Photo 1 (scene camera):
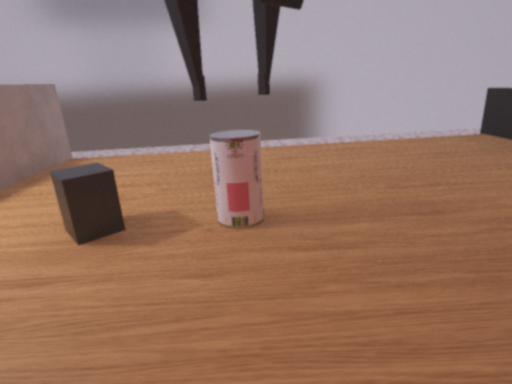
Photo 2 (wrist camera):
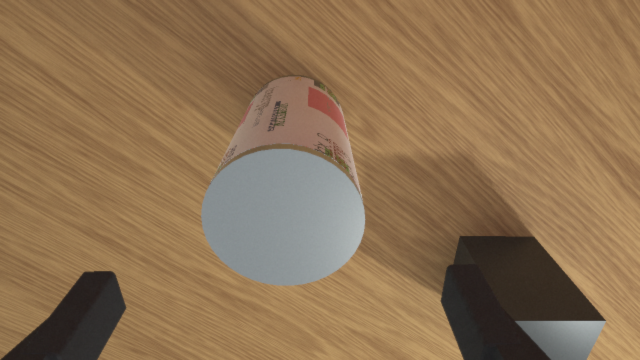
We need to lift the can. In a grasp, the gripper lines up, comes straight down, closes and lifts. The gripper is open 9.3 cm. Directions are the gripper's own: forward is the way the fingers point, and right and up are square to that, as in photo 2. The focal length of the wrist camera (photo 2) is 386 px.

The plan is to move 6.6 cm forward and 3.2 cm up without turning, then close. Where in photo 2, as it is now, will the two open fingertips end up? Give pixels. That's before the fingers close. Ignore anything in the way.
[173, 113] and [403, 109]

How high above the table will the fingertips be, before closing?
10.1 cm

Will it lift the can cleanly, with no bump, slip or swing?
No

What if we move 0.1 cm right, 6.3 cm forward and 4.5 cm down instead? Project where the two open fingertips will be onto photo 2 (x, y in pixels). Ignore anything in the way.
[202, 266] and [393, 263]

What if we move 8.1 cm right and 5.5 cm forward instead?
[375, 191] and [596, 187]

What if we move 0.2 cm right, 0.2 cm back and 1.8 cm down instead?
[141, 338] and [443, 331]
